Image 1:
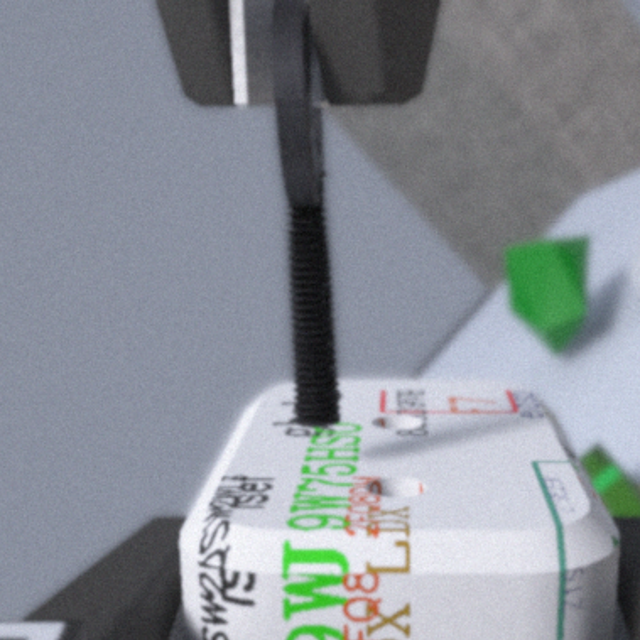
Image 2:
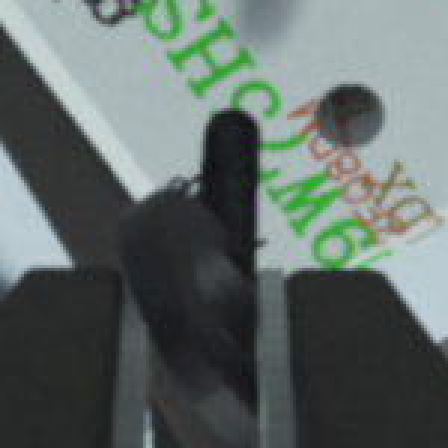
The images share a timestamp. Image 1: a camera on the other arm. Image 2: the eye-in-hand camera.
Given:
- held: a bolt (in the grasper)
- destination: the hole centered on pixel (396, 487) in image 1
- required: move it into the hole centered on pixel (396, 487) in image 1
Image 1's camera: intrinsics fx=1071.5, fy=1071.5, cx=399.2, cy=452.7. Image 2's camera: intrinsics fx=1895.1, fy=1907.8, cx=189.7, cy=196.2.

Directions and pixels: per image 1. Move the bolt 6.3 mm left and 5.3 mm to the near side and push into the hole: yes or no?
No. That move goes the wrong way. Move the bolt 6.3 mm right and 5.3 mm to the near side. Then guide it straight in.
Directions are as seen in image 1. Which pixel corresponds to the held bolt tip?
x=318, y=422
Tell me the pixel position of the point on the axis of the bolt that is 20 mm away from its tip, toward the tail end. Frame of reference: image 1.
x=304, y=175
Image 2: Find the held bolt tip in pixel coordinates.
x=232, y=133
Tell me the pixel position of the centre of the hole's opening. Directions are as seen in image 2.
x=349, y=116
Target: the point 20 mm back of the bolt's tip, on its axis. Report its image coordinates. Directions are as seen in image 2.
x=222, y=273
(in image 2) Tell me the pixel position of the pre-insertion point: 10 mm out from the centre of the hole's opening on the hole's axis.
x=360, y=178
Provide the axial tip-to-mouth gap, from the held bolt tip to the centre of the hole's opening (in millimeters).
4.0
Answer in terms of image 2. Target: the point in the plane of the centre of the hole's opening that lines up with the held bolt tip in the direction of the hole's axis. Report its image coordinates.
x=231, y=110
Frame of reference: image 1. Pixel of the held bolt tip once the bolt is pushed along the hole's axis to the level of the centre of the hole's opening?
x=319, y=467
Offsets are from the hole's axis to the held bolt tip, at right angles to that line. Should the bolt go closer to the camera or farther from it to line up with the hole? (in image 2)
Farther
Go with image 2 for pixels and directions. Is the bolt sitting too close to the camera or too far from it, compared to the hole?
Too close
